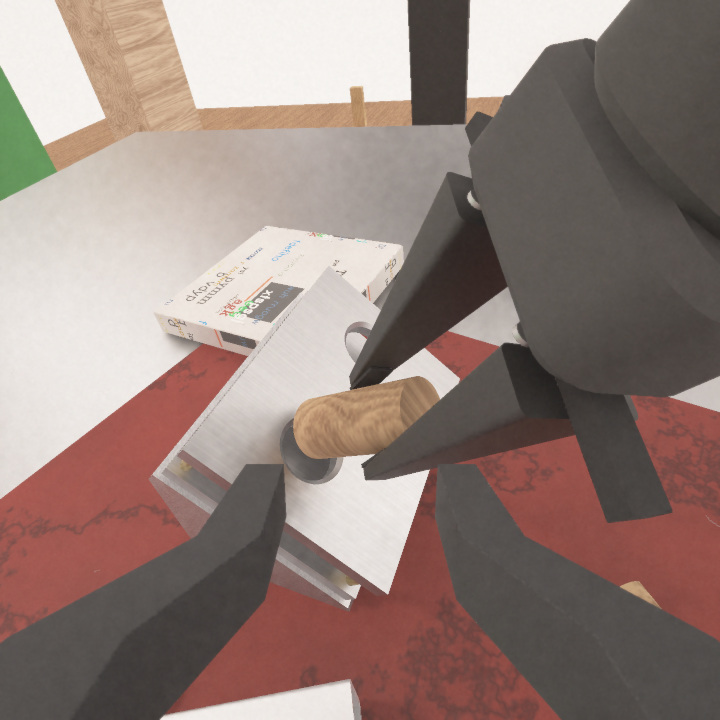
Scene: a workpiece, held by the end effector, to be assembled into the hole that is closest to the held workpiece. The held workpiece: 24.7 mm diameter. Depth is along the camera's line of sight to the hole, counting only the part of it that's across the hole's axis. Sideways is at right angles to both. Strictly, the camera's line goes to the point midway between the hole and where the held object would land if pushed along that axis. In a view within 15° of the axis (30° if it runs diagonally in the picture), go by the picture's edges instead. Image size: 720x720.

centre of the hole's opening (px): x=312, y=448
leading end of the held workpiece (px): x=316, y=428
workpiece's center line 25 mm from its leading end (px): x=362, y=421
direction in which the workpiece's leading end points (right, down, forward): [-0.73, 0.19, 0.66]
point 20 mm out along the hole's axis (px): x=337, y=432
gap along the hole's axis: 0.52 cm
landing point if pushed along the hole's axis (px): x=311, y=432
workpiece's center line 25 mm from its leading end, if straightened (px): x=349, y=405
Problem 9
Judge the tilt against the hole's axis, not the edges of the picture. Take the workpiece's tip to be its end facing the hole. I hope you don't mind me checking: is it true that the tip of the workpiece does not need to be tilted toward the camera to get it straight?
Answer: Yes
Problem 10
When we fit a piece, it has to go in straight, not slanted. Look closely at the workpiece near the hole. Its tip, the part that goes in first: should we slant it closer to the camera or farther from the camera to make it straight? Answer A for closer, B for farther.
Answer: B
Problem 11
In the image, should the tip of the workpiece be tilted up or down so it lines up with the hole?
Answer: down
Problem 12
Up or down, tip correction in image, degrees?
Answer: Down 17°
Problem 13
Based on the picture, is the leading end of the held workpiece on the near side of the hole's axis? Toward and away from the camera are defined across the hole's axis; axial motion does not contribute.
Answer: no
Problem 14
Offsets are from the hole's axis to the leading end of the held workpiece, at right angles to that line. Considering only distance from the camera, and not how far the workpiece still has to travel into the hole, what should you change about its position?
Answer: Move it closer to the camera
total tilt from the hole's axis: 18 deg
